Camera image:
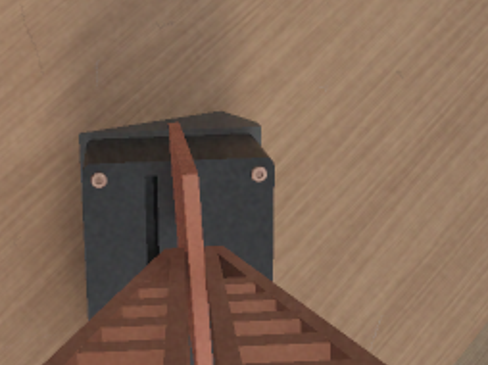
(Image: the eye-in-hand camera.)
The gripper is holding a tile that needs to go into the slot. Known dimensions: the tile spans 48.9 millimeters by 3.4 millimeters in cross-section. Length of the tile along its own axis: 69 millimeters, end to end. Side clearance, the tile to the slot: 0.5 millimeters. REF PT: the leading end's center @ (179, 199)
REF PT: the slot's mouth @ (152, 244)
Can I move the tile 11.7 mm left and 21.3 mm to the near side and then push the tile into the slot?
No. That move goes the wrong way. Tilt the tile's tail end 6 deg to the far side, pivoting on its leading end. Roll it 3 deg clockwise, as seen from its tail end. Shift the tile 11.7 mm left and 21.3 mm to the far side. Then slide it straight in.
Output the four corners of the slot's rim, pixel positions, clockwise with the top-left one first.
(144, 176), (157, 175), (160, 309), (148, 310)
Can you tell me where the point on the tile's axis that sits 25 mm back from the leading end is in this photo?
(184, 223)
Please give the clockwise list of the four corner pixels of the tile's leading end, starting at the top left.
(168, 122), (178, 122), (190, 273), (180, 274)
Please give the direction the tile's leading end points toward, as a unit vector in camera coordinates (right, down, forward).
[0.02, -0.12, 0.99]
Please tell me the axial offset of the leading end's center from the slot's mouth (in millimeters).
17.5 mm
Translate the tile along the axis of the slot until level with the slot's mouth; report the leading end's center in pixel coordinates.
(174, 180)
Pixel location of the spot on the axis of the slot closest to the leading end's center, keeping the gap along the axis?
(155, 267)
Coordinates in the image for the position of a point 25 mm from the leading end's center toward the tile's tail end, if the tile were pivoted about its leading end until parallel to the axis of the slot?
(188, 231)
